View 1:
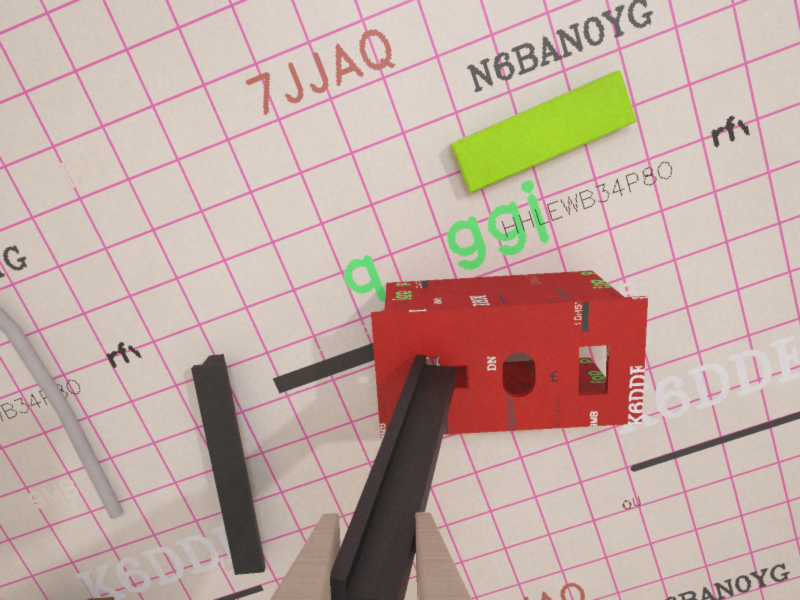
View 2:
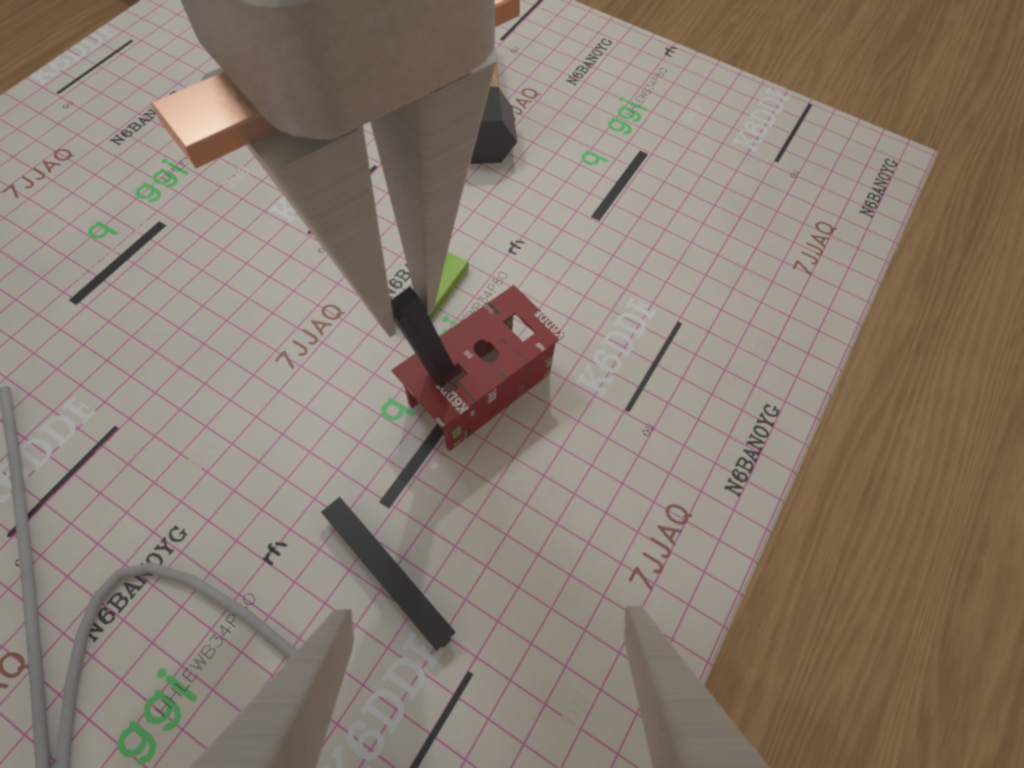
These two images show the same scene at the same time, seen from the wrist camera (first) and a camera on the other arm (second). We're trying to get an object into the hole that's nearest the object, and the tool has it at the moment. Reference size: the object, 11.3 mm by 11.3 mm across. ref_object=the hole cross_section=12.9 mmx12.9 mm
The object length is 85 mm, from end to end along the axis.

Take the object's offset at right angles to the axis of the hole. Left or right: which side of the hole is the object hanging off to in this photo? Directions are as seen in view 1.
left
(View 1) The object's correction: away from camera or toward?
Away from the camera.
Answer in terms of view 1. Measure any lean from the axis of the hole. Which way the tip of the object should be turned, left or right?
It should be turned to the left.
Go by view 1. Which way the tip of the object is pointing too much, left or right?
It points too much to the right.
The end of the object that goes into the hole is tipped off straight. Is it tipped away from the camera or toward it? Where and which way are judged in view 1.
toward
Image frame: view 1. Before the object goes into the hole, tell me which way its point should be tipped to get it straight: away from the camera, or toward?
Away
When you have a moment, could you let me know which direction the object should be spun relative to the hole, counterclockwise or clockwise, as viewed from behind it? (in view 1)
Counterclockwise
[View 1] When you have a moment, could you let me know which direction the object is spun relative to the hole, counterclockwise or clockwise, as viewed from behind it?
Clockwise
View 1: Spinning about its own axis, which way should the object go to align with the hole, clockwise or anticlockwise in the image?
It should go anticlockwise.
